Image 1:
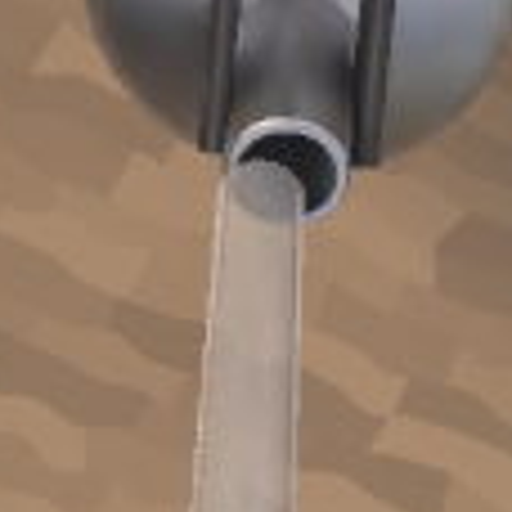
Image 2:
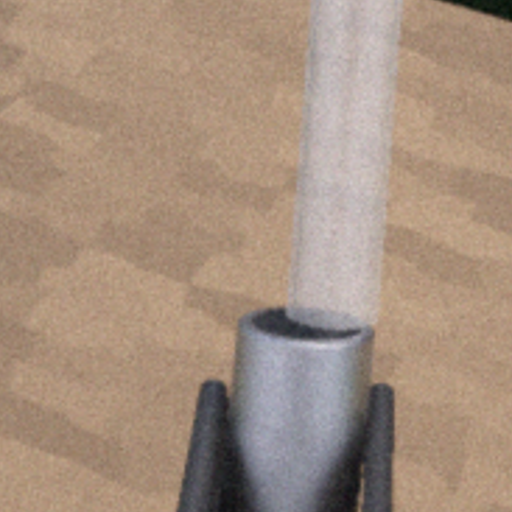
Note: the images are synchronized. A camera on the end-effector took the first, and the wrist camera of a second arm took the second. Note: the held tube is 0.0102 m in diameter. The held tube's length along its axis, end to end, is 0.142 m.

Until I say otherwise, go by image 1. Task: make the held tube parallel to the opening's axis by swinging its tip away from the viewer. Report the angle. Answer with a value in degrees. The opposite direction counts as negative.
-1

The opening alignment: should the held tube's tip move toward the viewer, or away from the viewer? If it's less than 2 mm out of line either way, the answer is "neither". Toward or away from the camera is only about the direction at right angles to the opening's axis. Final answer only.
Toward

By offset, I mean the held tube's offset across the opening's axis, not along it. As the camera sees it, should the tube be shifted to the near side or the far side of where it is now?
the near side

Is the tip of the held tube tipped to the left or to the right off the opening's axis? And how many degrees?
1° left

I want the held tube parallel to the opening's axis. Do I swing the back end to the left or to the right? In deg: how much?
1° left

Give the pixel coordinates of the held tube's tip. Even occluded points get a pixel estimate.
(261, 196)

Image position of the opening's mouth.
(286, 175)

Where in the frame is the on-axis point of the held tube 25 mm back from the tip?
(253, 325)

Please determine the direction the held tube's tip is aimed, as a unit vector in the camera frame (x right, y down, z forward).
[0.00, -0.68, 0.73]

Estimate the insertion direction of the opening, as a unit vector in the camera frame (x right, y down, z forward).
[0.02, -0.69, 0.72]

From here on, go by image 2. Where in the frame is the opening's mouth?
(306, 324)

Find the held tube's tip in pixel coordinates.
(332, 316)

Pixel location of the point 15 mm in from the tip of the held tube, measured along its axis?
(342, 182)

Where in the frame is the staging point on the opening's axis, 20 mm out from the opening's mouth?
(324, 141)

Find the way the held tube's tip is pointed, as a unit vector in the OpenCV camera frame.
[-0.08, 1.00, 0.00]

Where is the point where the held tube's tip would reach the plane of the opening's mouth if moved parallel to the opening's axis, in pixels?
(332, 318)

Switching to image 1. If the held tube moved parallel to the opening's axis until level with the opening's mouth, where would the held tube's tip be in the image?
(261, 195)
